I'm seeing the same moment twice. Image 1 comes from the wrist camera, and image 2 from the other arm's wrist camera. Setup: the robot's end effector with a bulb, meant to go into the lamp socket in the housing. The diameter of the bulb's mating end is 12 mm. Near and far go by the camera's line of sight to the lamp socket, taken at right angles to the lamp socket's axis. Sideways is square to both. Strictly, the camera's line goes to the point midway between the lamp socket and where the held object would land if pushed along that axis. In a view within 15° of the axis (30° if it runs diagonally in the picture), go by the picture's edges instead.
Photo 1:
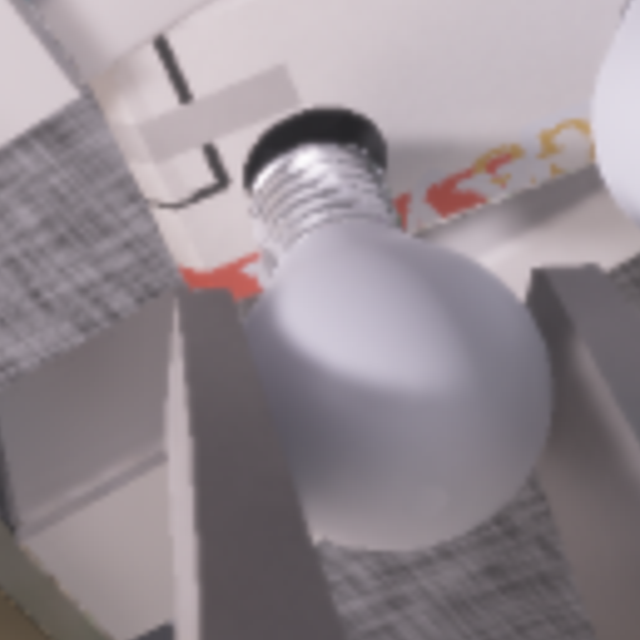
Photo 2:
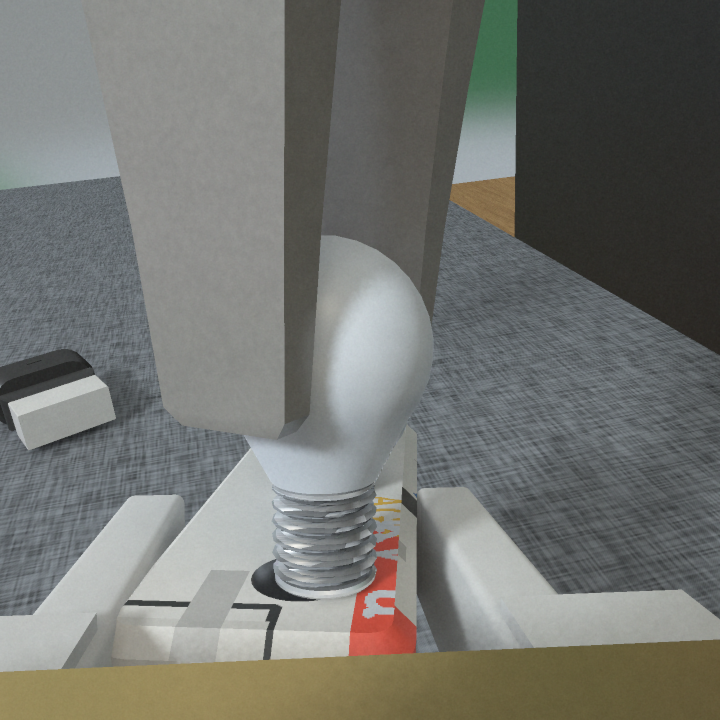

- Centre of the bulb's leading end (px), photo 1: (314, 195)
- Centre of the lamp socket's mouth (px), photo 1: (315, 167)
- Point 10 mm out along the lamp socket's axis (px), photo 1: (340, 235)
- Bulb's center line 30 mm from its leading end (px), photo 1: (395, 423)
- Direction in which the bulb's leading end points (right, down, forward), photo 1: [-0.01, -0.66, 0.75]
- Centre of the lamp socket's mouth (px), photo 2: (304, 576)
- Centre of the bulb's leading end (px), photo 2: (325, 576)
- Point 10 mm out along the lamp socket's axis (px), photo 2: (303, 493)
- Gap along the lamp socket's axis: 0.4 mm
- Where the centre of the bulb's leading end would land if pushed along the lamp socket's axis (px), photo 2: (325, 580)
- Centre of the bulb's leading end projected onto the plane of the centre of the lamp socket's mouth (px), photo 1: (313, 192)

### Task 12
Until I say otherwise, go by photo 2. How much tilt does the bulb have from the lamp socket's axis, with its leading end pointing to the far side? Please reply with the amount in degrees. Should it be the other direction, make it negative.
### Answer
0.0

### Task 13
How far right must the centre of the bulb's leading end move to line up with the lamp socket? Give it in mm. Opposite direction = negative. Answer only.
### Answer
-2.4

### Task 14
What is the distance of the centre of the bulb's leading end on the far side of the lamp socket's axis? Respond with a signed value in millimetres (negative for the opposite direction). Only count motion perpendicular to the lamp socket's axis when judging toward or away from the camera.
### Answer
-1.3

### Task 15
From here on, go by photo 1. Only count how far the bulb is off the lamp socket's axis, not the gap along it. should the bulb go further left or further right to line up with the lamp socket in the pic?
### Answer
further right

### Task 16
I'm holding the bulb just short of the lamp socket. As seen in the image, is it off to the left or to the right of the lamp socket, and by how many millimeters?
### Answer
To the left, 0.8 mm
